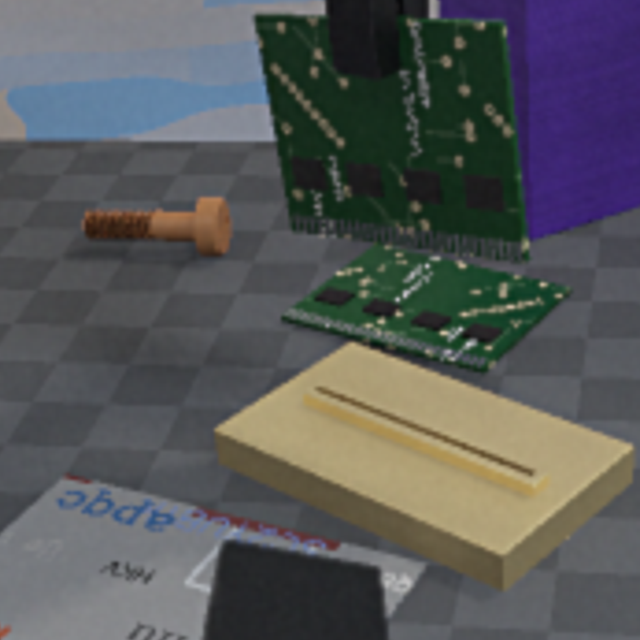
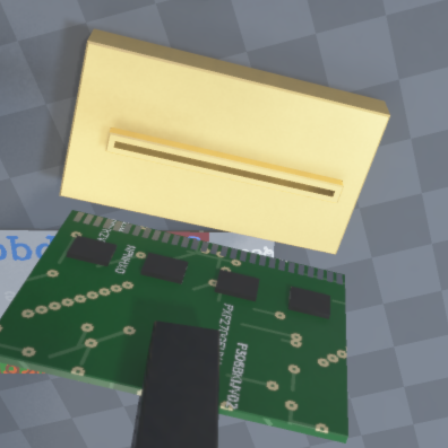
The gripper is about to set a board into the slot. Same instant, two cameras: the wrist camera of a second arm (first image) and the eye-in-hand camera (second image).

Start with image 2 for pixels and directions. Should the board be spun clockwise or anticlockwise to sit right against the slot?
clockwise

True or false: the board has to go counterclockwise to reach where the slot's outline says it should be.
False.

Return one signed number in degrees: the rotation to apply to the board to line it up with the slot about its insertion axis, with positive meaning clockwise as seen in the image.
3

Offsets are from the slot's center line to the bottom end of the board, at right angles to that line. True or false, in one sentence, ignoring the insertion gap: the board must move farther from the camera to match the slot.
True, it must move farther from the camera.

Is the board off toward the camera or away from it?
toward

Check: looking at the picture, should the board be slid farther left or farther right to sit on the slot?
Farther right

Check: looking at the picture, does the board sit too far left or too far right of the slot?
Too far left

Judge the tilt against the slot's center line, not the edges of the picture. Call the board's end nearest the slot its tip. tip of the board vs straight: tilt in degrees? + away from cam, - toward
+3°

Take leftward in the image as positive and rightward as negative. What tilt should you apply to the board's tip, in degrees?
7°

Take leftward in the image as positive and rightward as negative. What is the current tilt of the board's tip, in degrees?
-7°

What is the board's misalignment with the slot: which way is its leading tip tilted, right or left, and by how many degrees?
Right, 7 degrees
